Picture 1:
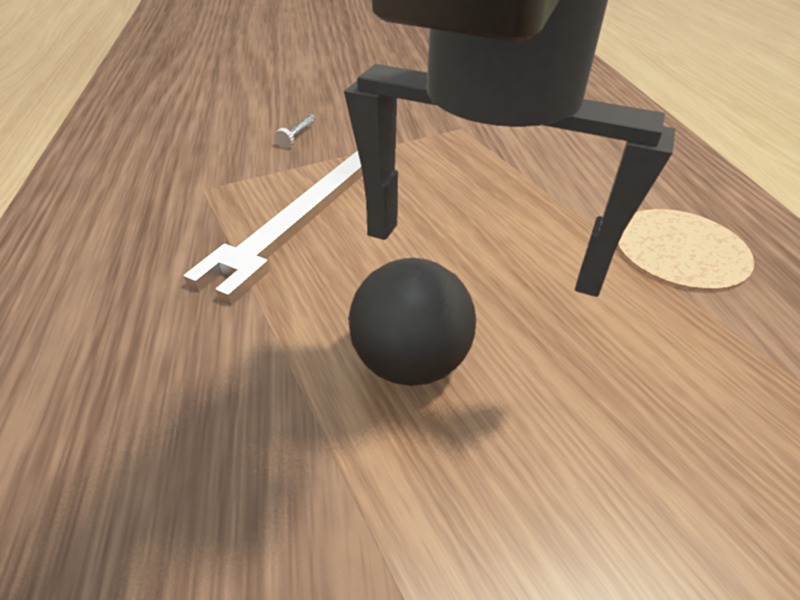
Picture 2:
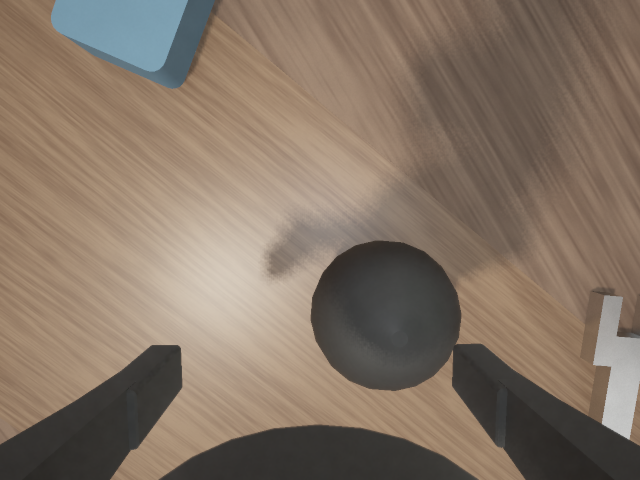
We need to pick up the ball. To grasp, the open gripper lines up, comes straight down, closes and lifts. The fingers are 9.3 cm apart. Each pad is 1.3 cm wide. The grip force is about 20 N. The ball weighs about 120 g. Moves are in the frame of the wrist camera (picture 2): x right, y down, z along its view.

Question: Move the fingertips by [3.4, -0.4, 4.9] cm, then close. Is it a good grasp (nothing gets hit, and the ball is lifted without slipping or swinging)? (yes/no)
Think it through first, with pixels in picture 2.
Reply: Open fingertips: [291, 323] and [484, 323]
Their height above the table: 4.5 cm
Way in: clear.
The fingers overlap it by 2.8 cm from their tips.
Width at the pads: 6.9 cm
Once gripped, the pads press on it about 10° from head-on.
Weight: about 120 g
Center of mass: [383, 312], 0.3 cm horizontally from the middle of where it's gripped
The pads can hold that.
Answer: yes

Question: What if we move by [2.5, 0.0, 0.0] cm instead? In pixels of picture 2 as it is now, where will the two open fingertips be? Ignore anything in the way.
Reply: [256, 367] and [525, 366]

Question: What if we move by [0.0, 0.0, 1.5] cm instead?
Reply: [197, 353] and [437, 352]

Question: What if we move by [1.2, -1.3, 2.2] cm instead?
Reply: [231, 316] and [461, 315]

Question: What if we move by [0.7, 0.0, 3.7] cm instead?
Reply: [230, 337] and [438, 337]

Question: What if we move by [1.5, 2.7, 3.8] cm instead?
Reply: [248, 397] and [455, 396]

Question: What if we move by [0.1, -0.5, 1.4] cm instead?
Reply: [198, 341] and [440, 341]

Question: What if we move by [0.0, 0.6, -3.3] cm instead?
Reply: [132, 437] and [499, 435]
